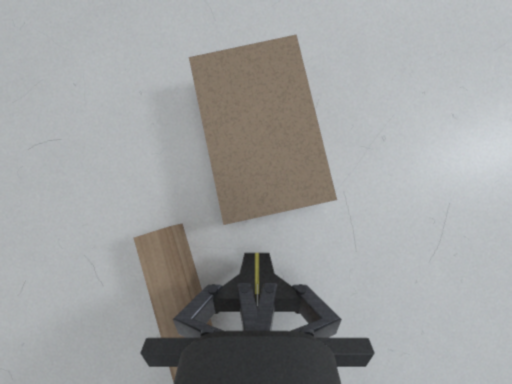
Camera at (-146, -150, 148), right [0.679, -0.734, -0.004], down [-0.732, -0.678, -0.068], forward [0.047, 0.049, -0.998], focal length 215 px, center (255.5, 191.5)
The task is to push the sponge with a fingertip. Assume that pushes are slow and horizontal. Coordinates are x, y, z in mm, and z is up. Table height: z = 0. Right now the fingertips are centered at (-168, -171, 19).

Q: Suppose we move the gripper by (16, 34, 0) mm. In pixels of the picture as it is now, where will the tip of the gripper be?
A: (233, 199)

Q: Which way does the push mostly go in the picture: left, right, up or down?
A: up

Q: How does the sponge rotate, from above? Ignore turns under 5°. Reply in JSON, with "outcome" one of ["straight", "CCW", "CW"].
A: {"outcome": "CW"}

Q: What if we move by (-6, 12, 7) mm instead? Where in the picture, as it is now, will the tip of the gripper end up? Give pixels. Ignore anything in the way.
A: (233, 255)

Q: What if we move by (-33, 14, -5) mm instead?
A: (204, 281)

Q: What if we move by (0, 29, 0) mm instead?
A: (221, 225)
